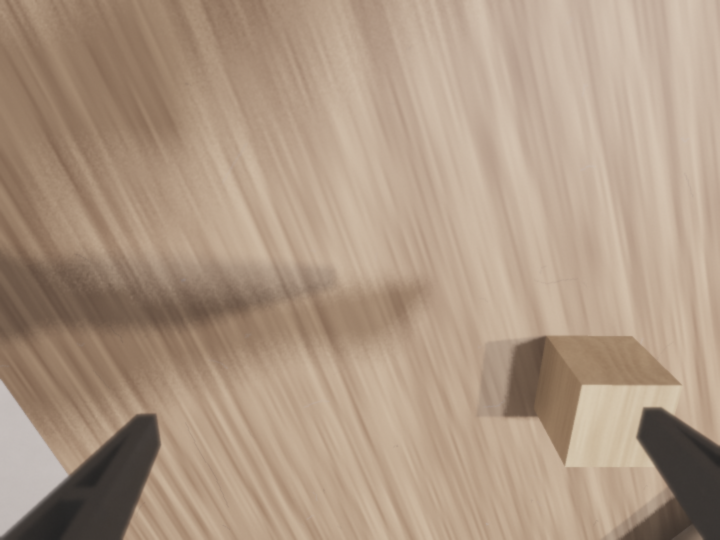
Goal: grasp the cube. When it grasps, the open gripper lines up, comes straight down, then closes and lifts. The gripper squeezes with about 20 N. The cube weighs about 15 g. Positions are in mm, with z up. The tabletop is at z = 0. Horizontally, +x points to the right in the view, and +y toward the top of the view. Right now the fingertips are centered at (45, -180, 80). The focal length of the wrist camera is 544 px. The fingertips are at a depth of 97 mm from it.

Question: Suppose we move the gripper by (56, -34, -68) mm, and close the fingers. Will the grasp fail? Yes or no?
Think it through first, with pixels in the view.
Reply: Open fingertips: (419, 376) and (684, 373)
Their height above the table: 12 mm
Way in: clear.
The fingers overlap it by 18 mm from their tips.
Width at the pads: 30 mm
Once gripped, the pads press on it about 5° from head-on.
Weight: about 15 g
Center of mass: (600, 398), 7 mm horizontally from the middle of where it's gripped
The pads can hold that.
Answer: No
